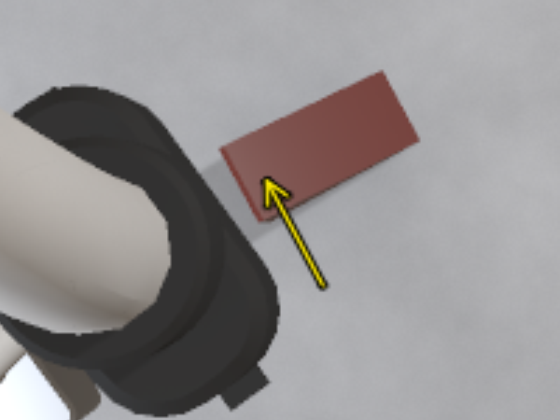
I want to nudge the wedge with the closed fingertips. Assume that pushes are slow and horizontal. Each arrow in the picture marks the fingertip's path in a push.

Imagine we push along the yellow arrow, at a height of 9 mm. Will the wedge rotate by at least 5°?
Yes

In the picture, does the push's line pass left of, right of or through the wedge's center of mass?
Left of it

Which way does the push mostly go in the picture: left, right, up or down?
up
